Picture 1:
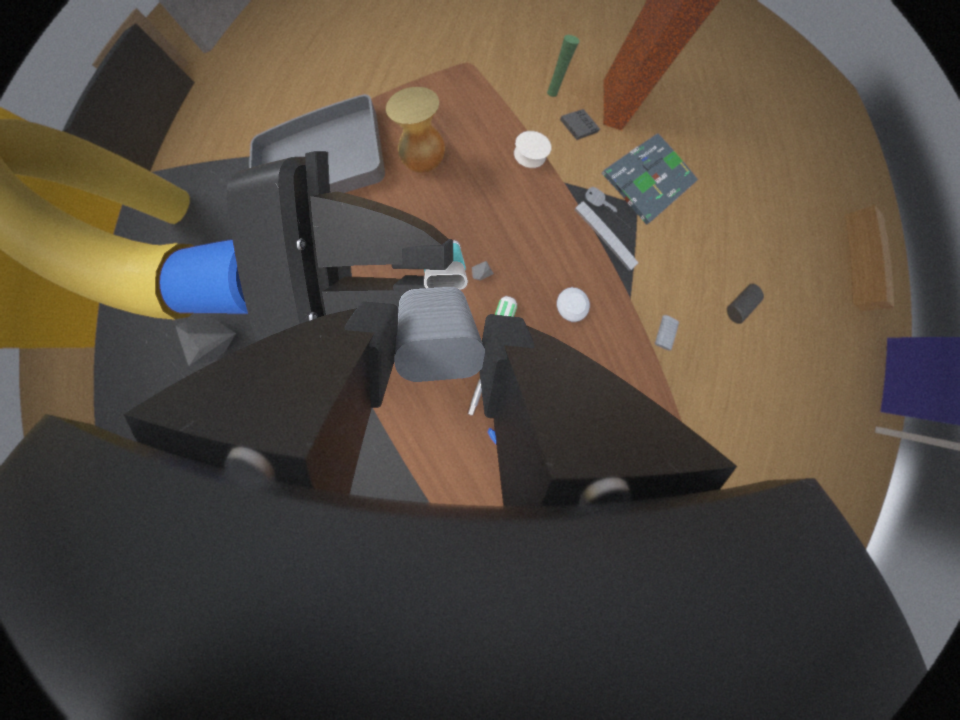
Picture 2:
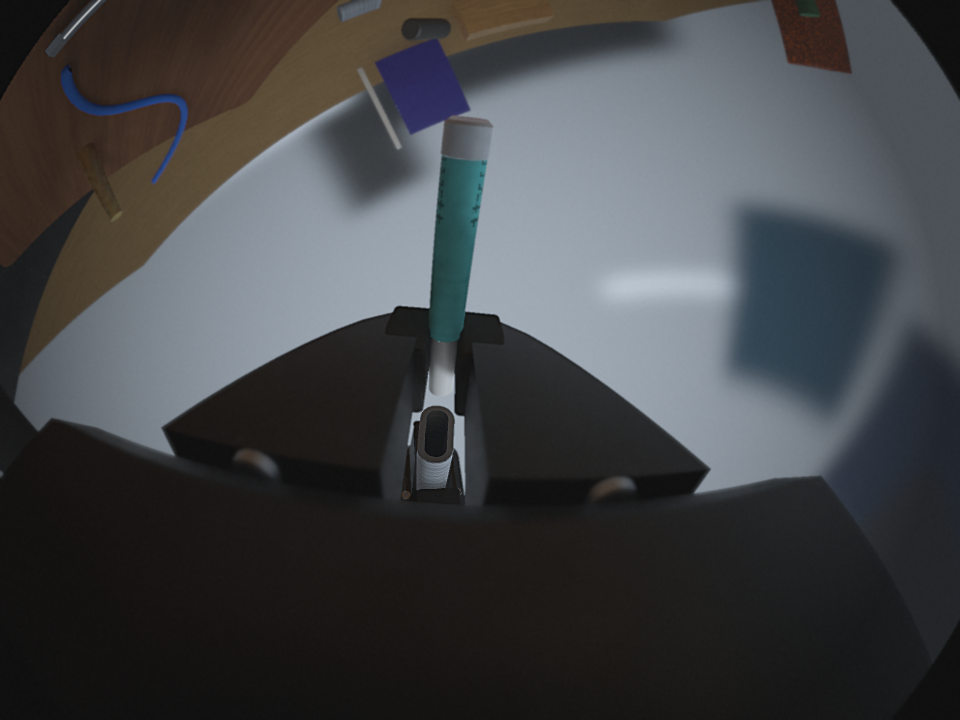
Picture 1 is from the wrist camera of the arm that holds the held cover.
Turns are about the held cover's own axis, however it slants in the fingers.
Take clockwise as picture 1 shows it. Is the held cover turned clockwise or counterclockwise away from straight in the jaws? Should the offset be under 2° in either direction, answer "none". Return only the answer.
Counterclockwise
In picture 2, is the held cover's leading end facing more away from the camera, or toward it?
Toward
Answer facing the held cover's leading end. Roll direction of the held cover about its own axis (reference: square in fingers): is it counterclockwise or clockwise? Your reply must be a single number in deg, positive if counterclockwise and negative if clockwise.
-8
